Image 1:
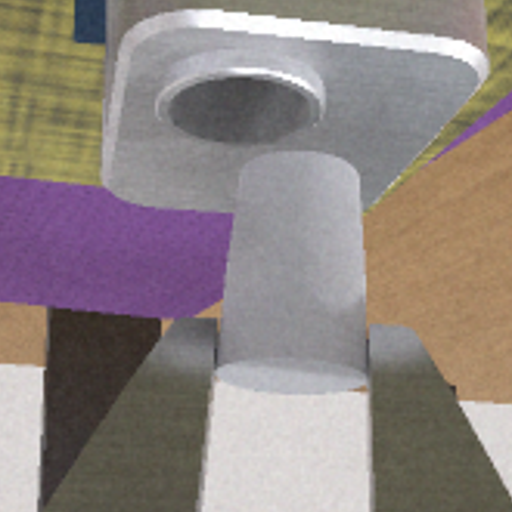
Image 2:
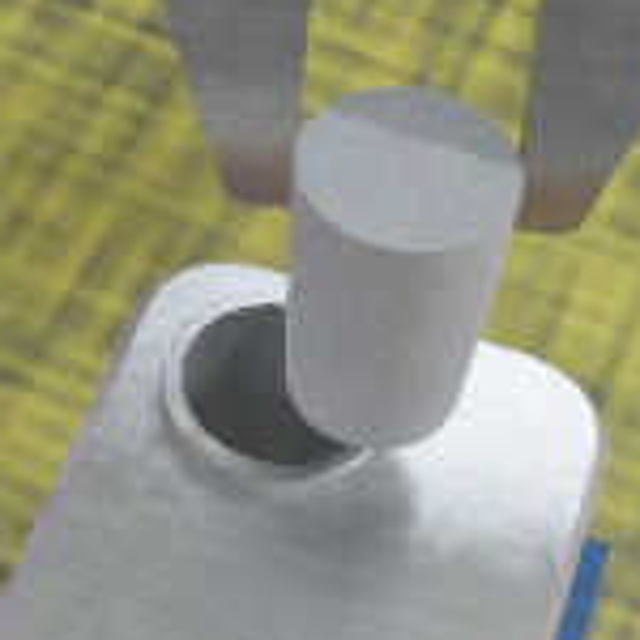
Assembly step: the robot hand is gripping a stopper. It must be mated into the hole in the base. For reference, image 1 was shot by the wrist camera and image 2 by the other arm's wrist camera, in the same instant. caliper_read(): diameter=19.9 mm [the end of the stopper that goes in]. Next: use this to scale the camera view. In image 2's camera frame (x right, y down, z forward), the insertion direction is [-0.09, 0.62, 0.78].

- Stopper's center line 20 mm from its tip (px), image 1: (294, 305)
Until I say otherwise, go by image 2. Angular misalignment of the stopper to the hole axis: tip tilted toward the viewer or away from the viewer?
Toward
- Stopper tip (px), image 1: (299, 177)
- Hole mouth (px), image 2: (280, 382)
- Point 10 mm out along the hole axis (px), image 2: (293, 323)
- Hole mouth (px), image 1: (239, 112)
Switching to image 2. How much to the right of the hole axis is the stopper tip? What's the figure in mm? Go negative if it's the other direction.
9.2
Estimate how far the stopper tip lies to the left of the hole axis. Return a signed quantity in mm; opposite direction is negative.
-9.2
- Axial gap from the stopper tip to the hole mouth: 8.4 mm
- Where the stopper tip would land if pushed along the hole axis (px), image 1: (298, 126)
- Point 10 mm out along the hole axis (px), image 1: (239, 176)
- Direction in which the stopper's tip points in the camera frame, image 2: [-0.04, 0.66, 0.75]
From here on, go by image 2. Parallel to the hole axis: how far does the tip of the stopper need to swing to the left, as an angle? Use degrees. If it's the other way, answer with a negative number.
3
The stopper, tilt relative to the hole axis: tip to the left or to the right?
Right
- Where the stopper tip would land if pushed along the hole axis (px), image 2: (360, 429)
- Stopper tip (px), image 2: (373, 380)
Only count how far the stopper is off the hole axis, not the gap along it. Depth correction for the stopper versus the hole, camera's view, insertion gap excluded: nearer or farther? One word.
farther
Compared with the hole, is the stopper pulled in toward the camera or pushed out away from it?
Pulled in
